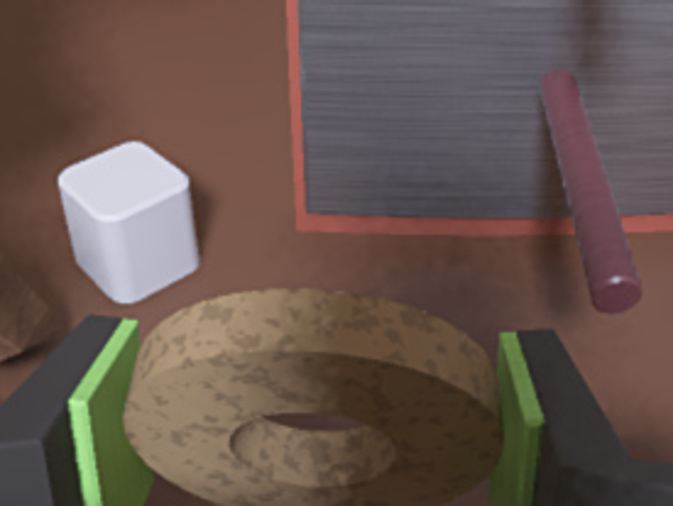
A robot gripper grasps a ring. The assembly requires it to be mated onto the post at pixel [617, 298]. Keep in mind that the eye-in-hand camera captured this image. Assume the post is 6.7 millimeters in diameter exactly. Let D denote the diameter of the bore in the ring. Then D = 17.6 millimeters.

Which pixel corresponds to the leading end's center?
(316, 395)
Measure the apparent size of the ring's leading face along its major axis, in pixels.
361 px
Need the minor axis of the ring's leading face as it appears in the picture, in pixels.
183 px
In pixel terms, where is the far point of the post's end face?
(616, 313)
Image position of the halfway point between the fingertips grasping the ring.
(317, 416)
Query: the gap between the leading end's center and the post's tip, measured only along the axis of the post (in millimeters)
16 mm
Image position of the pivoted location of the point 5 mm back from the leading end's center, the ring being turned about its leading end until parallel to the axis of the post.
(311, 429)
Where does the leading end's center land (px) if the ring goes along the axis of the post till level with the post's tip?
(328, 299)
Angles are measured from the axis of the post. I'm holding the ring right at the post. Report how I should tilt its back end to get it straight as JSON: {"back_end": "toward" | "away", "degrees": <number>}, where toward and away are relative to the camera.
{"back_end": "toward", "degrees": 8}
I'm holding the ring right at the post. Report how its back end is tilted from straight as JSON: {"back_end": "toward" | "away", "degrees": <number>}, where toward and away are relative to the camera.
{"back_end": "away", "degrees": 8}
